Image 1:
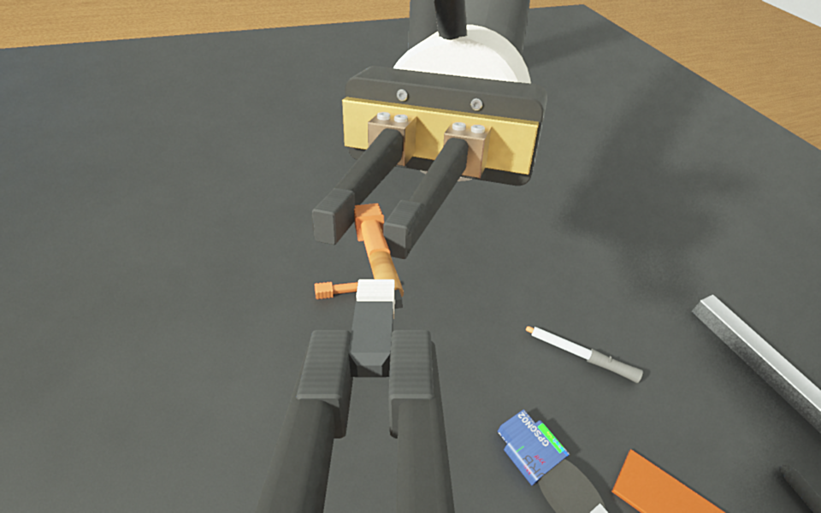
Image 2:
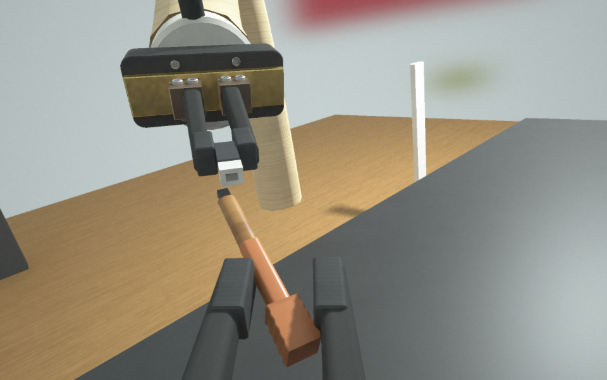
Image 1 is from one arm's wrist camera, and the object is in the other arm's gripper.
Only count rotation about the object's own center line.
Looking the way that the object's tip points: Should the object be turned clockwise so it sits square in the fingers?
No
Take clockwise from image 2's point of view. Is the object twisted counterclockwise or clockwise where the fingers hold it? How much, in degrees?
8° clockwise
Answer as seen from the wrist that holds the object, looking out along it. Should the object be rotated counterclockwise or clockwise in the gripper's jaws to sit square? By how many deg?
8° counterclockwise
